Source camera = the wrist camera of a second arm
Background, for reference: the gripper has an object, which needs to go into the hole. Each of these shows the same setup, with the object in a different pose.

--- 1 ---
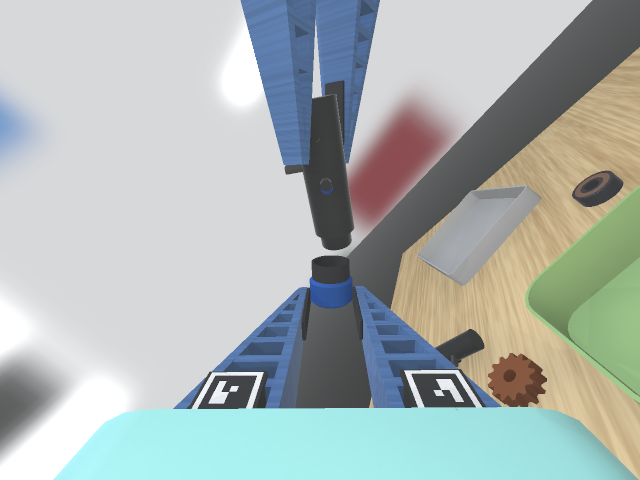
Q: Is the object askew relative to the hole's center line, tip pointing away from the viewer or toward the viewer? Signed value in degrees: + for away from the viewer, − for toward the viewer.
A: 13.7
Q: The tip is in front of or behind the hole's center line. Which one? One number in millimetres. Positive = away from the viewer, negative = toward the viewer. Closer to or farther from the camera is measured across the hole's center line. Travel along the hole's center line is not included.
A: -2.1
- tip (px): [337, 242]
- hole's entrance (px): [330, 261]
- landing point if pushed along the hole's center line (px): [337, 262]
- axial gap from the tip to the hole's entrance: 11.1 mm

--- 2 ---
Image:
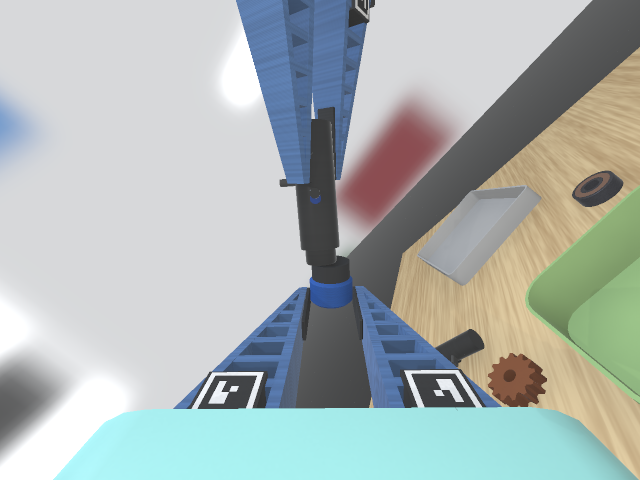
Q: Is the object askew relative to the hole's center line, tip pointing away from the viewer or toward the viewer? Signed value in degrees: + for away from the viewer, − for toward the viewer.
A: -6.7
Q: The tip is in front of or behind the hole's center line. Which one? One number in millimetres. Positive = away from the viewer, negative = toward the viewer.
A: -5.6
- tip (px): [321, 262]
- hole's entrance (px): [330, 261]
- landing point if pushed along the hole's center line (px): [321, 264]
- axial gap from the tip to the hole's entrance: 1.1 mm

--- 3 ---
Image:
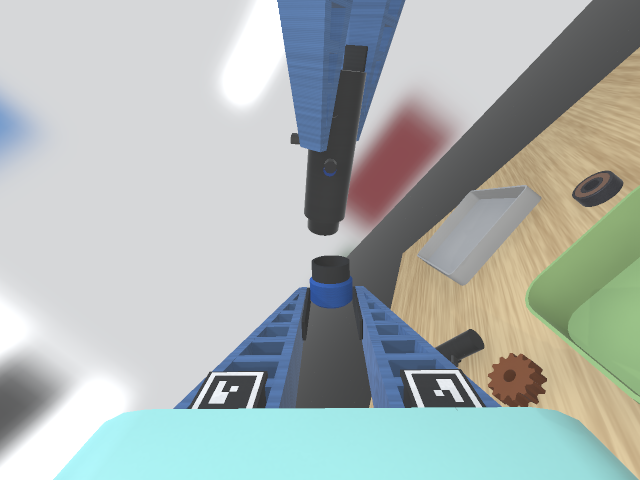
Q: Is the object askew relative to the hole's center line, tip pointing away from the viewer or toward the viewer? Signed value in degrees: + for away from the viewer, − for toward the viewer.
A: 17.2
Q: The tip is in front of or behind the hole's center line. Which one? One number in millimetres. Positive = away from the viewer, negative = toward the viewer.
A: -6.0
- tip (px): [322, 228]
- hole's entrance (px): [330, 261]
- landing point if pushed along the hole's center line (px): [324, 264]
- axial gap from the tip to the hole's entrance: 20.5 mm

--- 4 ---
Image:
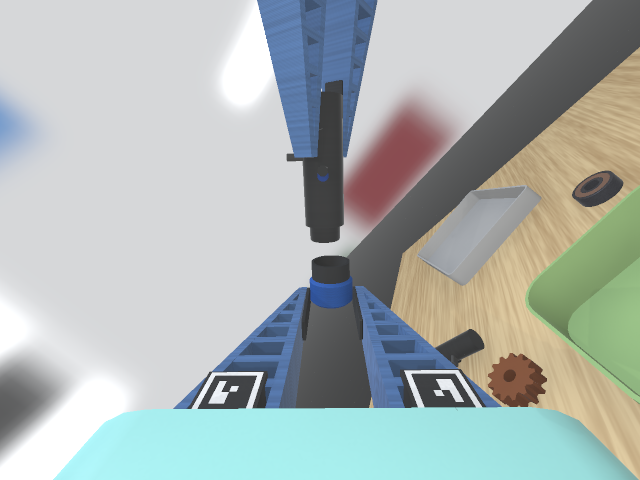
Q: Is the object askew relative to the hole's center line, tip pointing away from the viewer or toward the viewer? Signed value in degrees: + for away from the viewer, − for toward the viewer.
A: 0.6
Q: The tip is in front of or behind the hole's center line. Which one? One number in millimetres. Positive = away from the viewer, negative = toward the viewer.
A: -0.1
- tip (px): [325, 239]
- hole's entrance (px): [330, 261]
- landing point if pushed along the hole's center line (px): [325, 261]
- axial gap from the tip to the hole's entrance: 12.9 mm

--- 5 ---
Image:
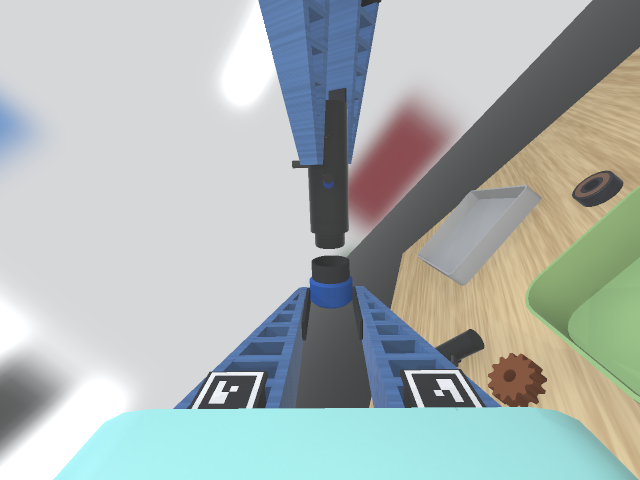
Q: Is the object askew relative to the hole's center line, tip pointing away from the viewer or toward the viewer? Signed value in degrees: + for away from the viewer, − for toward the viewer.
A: 0.0
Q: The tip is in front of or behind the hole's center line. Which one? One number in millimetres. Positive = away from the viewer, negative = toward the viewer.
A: 0.0
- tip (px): [330, 245]
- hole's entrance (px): [330, 261]
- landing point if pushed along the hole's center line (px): [330, 261]
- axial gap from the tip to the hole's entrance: 9.4 mm

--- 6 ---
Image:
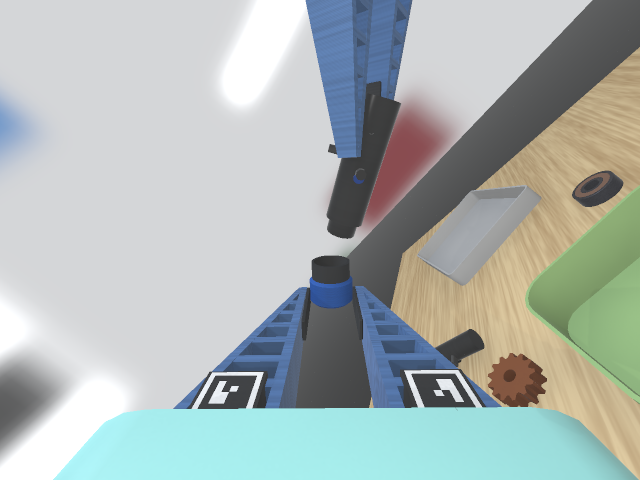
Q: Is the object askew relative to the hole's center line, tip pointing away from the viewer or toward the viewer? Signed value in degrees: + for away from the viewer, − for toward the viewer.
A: 9.4
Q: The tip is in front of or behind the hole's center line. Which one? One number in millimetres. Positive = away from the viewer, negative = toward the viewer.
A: 9.0
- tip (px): [340, 232]
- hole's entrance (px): [330, 261]
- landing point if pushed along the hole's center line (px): [340, 256]
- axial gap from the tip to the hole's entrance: 14.4 mm

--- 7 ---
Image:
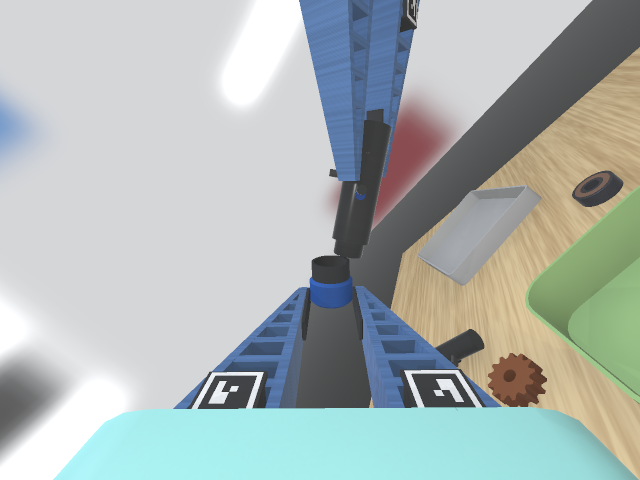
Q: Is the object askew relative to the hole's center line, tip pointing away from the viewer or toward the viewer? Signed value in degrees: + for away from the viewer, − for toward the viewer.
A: -6.5
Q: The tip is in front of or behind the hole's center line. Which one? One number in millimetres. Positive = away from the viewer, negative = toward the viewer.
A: 4.6
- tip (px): [347, 255]
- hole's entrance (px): [330, 261]
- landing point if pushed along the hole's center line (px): [347, 258]
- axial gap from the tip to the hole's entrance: 2.0 mm

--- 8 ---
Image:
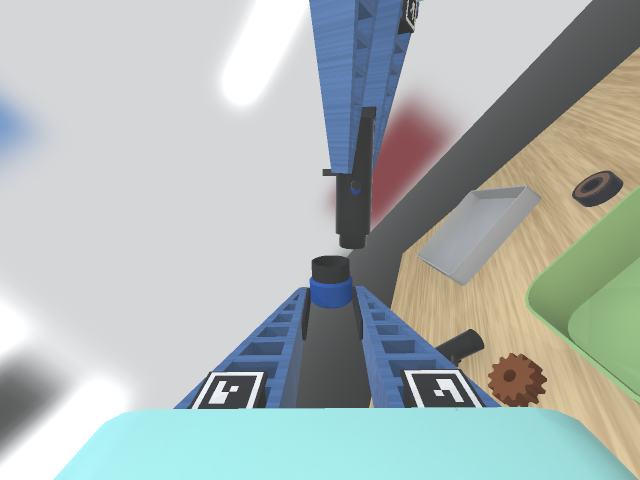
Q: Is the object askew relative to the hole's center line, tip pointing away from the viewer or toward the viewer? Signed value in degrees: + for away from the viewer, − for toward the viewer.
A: -1.4
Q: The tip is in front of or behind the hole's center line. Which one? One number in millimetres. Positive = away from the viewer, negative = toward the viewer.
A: 16.6
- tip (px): [352, 246]
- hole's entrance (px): [330, 261]
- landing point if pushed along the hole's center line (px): [352, 252]
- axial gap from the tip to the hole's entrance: 4.0 mm
